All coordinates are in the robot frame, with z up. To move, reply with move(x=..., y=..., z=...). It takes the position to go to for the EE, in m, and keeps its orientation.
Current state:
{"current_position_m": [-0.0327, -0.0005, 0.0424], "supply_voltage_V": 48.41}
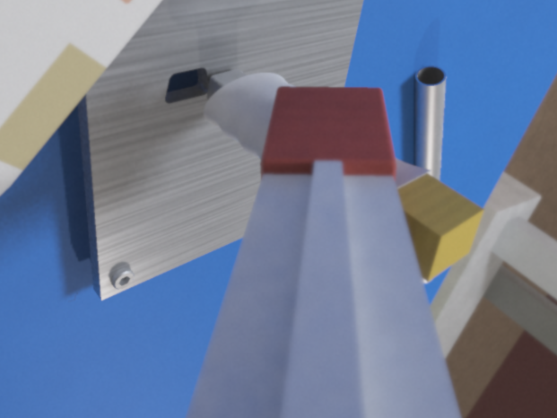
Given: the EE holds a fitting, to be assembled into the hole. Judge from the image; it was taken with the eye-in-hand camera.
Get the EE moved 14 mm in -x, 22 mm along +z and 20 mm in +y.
move(x=-0.0467, y=0.0195, z=0.0644)
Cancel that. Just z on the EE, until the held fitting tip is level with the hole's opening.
move(x=-0.0327, y=-0.0005, z=0.0410)
